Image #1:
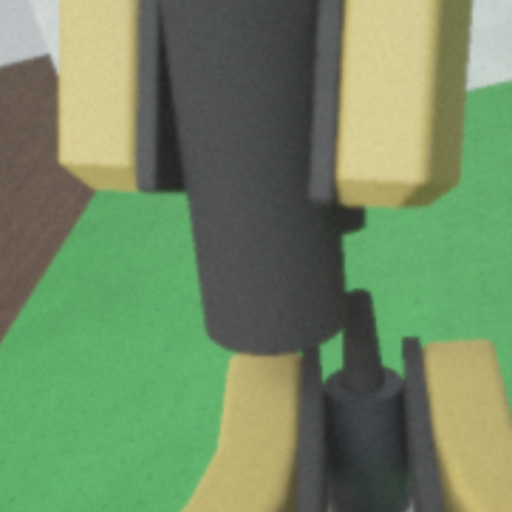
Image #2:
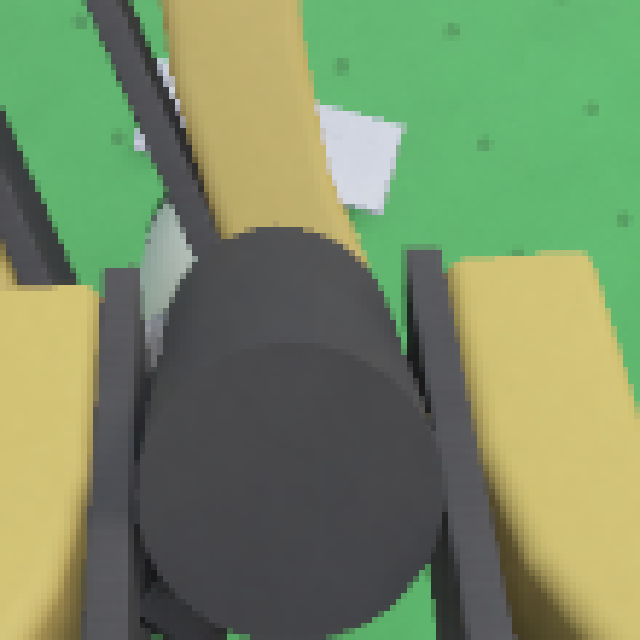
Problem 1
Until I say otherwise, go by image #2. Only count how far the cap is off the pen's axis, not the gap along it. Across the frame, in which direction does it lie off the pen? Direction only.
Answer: right

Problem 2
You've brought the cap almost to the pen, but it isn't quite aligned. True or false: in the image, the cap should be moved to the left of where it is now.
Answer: True

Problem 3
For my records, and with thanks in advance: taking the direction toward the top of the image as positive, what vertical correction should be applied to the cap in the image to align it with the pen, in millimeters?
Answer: -9.0 mm

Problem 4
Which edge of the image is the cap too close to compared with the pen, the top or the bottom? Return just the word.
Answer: top
